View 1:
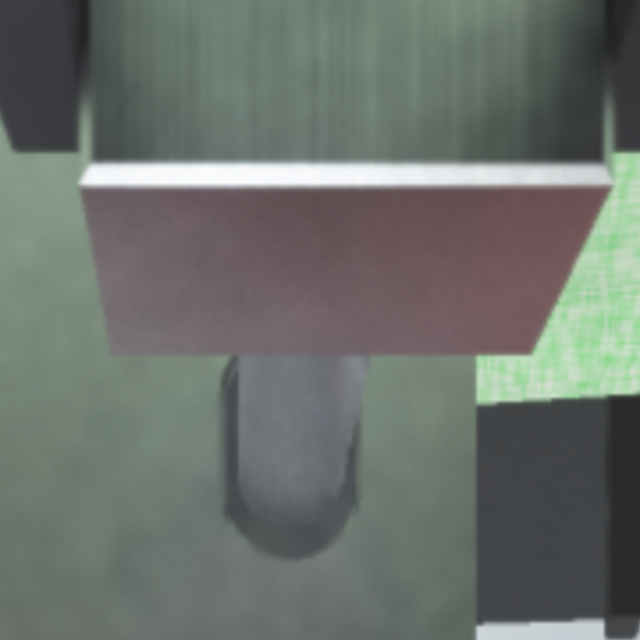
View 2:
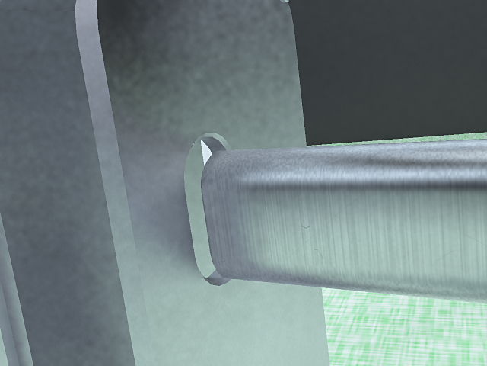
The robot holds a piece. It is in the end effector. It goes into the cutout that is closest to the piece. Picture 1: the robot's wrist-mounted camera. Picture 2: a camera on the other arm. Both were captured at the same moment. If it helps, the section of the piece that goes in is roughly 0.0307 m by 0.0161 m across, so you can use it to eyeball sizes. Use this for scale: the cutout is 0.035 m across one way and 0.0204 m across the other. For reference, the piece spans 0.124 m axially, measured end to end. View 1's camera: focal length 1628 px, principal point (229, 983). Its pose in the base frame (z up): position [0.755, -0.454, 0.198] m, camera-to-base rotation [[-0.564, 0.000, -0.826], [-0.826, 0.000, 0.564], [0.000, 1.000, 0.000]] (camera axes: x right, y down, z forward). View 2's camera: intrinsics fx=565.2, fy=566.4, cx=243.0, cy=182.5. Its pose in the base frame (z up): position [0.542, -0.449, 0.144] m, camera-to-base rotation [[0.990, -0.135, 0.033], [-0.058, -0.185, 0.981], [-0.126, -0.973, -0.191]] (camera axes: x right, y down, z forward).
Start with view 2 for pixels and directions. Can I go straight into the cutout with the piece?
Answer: Yes. It's lined up and straight, so push it straight in.
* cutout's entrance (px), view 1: (290, 442)
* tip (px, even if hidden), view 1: (290, 432)
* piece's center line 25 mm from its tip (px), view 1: (296, 371)
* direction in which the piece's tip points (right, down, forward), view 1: [0.00, 0.00, 1.00]
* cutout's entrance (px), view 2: (217, 209)
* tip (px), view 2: (222, 214)
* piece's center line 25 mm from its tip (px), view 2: (318, 217)
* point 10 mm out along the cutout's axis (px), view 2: (253, 210)
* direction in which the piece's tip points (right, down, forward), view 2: [-0.85, 0.01, 0.53]
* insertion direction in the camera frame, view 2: [-0.85, 0.01, 0.53]
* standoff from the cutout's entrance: 1.1 mm
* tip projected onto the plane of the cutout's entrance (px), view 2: (218, 214)
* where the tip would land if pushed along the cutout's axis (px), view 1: (289, 434)
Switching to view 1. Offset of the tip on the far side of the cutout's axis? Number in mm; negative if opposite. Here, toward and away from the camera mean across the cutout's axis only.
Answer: 1.3
